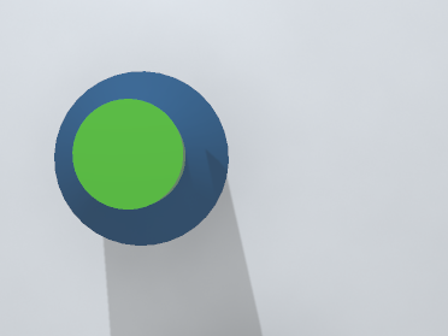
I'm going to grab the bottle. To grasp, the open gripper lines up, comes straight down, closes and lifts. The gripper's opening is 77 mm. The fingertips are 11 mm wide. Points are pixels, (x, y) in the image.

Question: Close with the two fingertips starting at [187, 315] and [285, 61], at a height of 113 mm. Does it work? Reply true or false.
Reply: false
